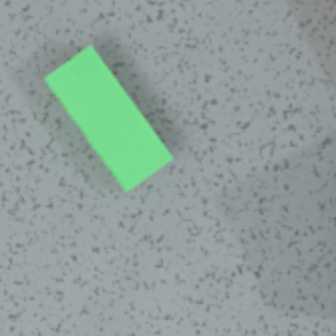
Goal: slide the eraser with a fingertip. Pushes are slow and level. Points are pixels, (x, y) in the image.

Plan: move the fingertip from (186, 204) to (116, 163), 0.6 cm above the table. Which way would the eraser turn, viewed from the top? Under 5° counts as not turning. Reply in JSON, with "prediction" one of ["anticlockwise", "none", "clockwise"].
{"prediction": "clockwise"}

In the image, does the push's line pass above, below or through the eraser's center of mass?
Below it

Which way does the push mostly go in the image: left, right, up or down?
left
